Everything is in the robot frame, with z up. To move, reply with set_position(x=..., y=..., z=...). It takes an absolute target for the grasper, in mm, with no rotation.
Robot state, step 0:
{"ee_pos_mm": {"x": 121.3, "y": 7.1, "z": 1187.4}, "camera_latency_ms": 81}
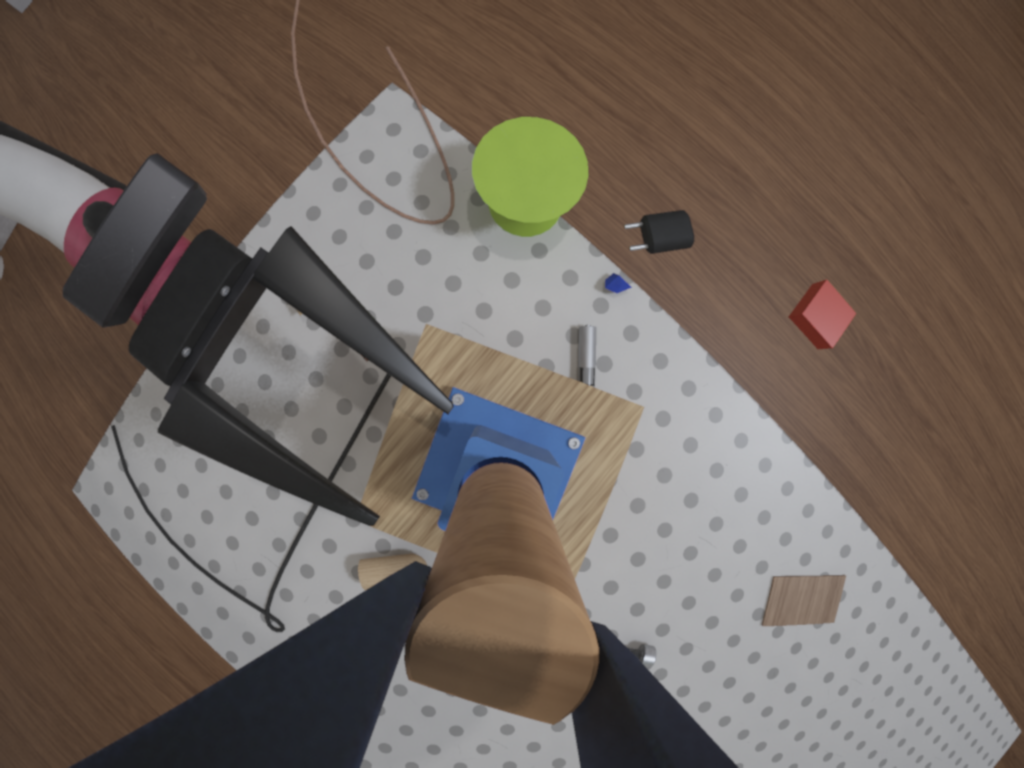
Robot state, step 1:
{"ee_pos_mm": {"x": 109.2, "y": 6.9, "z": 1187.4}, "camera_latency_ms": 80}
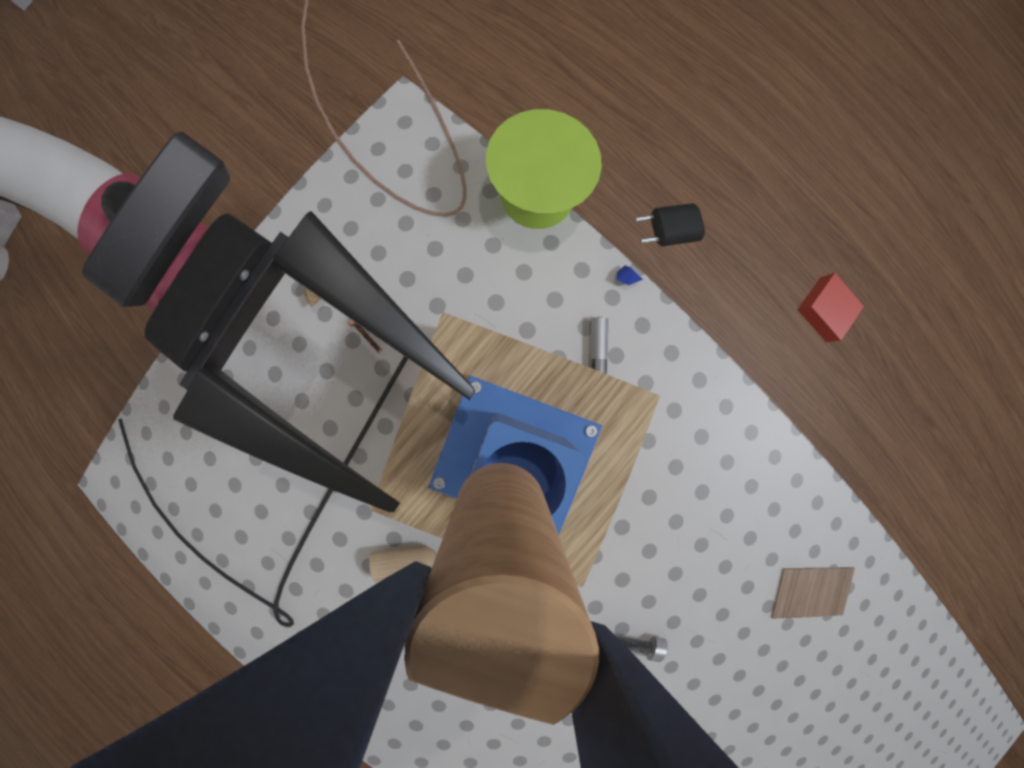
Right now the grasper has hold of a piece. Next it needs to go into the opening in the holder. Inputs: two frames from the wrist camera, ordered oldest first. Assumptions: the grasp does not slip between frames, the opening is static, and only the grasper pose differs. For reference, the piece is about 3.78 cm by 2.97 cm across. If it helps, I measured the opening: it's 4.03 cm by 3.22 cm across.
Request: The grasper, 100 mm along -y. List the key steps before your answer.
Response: Now at {"x": 109.2, "y": 6.9, "z": 1187.4}
Move by {"x": 0.0, "y": -100.0, "z": 0.0}
x: 109.2 + 0.0 = 109.2
y: 6.9 - 100.0 = -93.1
z: 1187.4 + 0.0 = 1187.4
Answer: set_position(x=109.2, y=-93.1, z=1187.4)
